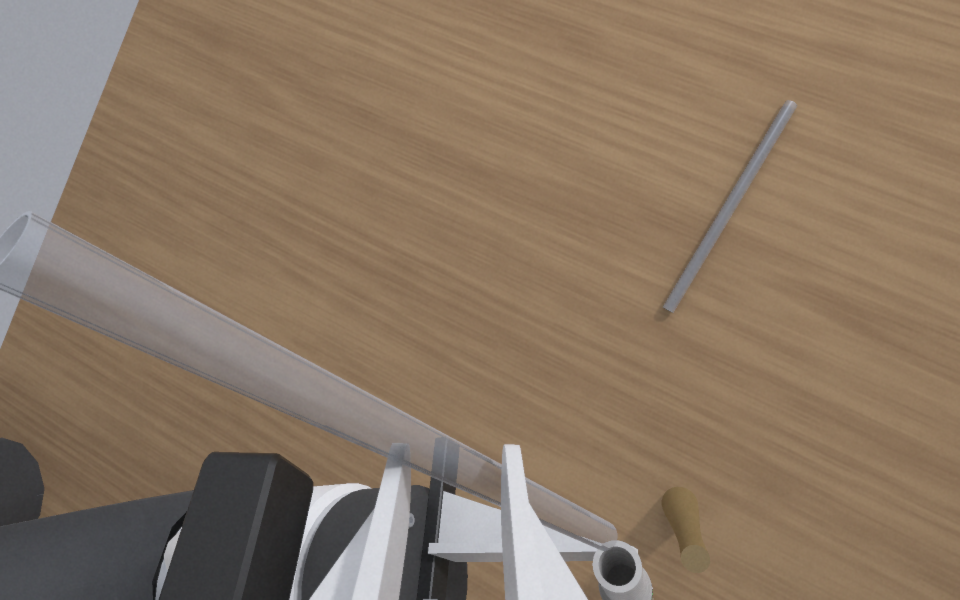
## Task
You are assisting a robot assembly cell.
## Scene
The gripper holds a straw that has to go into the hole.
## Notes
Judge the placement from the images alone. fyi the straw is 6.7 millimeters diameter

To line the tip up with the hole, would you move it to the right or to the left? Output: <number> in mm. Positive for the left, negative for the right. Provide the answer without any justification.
-1.5

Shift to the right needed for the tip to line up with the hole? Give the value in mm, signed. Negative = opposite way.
1.5

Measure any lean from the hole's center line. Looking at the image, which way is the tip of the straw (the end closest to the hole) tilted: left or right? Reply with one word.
right

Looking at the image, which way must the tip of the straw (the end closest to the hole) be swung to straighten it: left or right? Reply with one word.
left

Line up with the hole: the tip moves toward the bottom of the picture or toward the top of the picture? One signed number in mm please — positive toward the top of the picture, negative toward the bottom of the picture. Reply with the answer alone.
-4.3

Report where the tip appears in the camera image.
(604, 535)

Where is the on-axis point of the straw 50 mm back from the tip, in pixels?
(498, 484)

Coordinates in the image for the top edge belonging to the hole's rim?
(614, 546)

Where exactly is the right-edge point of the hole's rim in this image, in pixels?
(635, 565)

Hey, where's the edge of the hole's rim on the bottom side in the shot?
(619, 586)

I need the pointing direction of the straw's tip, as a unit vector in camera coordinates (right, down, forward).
[0.53, 0.47, 0.71]

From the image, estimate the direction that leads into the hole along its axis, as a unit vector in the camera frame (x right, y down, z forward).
[0.25, 0.52, 0.81]

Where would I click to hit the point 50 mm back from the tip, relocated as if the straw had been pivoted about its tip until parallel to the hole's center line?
(581, 477)

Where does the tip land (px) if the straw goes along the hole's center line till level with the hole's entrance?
(608, 548)
